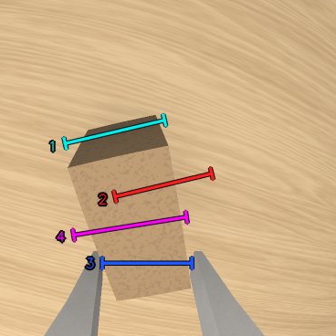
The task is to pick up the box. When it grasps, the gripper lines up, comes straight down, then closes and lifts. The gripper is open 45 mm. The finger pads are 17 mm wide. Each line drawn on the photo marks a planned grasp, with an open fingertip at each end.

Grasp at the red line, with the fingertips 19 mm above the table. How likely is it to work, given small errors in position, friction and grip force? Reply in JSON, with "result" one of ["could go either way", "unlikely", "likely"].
{"result": "unlikely"}
